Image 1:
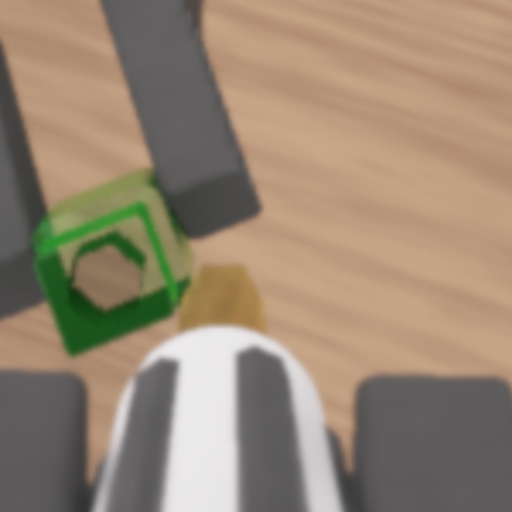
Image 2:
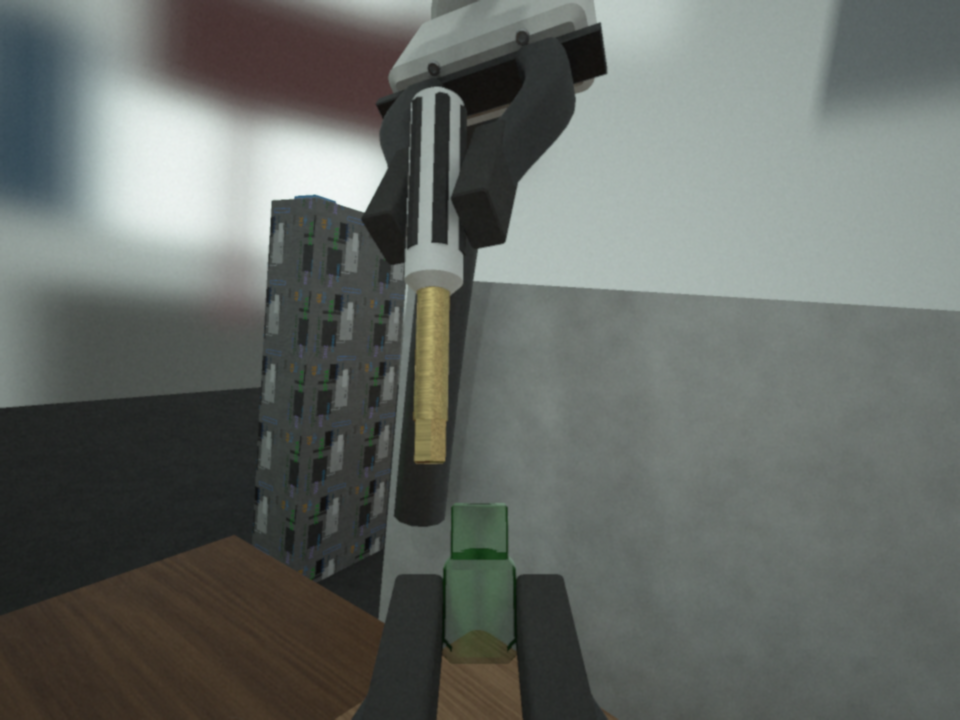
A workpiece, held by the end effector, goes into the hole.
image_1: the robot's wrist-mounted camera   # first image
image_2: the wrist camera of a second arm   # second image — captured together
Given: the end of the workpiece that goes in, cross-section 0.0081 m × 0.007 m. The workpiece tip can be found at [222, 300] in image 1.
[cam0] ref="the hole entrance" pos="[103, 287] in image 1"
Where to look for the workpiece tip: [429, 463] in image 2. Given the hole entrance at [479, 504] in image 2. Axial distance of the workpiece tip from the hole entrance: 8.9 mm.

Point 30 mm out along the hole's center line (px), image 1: [77, 360]
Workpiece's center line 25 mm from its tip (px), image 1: [221, 364]
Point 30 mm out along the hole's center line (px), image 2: [479, 371]
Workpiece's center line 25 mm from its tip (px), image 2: [432, 359]
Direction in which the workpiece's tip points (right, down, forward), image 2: [0.00, 0.97, -0.23]
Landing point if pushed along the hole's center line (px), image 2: [428, 503]
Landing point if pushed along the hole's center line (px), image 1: [222, 281]
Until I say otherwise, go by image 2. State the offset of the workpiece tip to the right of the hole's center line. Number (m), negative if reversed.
-0.0114
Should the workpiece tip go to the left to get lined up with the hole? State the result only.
No
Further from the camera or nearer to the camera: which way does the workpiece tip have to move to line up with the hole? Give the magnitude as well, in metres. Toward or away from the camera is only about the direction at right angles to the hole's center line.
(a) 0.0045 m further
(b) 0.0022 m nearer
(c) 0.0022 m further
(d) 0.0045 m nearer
d
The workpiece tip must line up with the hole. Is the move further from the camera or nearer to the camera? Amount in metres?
0.0045 m nearer
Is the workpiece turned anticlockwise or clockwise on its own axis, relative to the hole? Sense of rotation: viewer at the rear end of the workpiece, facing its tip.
Clockwise
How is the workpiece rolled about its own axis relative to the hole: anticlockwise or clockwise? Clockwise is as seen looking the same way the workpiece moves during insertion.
Clockwise
